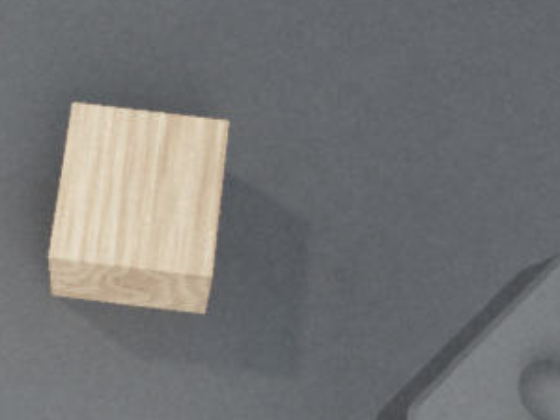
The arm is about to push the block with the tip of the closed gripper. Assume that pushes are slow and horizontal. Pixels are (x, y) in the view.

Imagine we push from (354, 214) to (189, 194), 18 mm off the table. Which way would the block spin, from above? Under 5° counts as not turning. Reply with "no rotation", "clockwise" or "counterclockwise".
counterclockwise

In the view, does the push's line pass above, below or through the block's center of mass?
Above it

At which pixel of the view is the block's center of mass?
(139, 209)

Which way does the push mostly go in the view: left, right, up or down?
left
